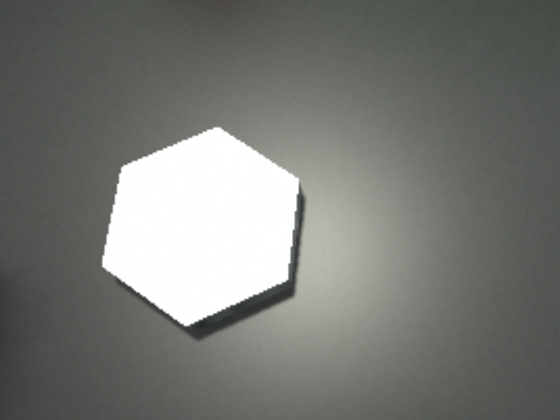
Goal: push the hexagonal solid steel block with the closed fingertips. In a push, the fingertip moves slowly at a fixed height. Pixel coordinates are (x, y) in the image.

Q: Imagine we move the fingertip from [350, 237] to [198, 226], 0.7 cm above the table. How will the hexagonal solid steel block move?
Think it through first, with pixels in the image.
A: In the image, it goes mostly left.
The center of mass is at [206, 227].
The push's line passes through the center of mass.
Pushing left, through the center of mass, slides it with almost no turn.
Answer: It slides along with almost no turn.
